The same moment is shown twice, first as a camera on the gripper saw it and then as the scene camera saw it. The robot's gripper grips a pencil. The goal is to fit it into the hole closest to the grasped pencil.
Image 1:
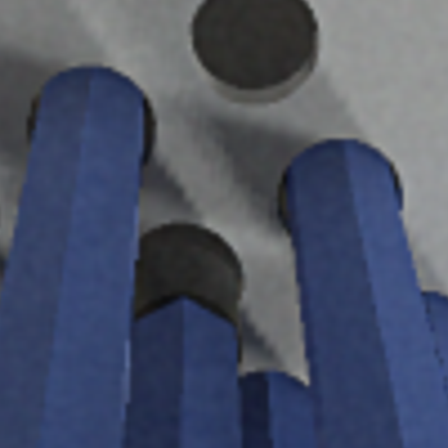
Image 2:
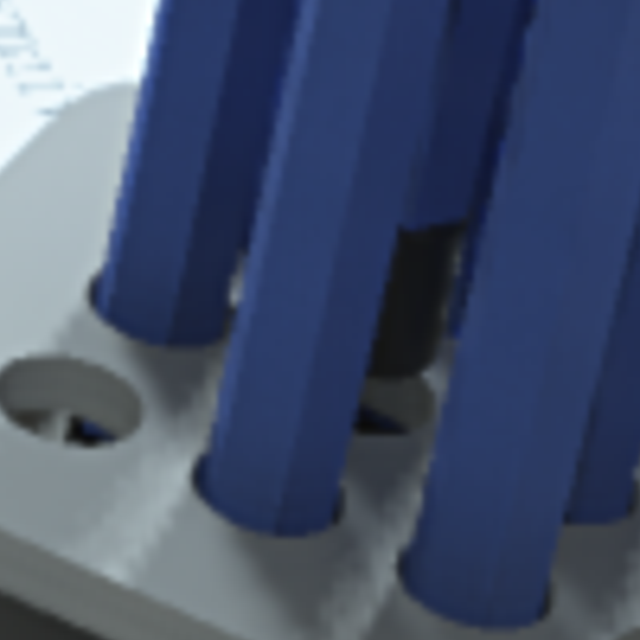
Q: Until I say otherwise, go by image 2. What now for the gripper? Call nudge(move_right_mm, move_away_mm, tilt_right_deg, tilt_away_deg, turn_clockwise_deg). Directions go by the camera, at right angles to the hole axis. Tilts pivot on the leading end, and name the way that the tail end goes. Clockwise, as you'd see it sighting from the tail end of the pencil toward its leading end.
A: nudge(0.2, 0.0, 0, 0, 0)
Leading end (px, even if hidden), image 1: (182, 294)
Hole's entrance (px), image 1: (181, 282)
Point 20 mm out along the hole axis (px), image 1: (180, 367)
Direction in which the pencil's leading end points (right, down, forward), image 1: [-0.03, -0.45, 0.89]
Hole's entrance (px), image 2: (359, 390)
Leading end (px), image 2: (366, 349)
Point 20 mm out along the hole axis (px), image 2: (410, 162)
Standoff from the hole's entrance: 3.5 mm
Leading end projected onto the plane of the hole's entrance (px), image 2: (357, 389)
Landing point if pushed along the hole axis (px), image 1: (182, 280)
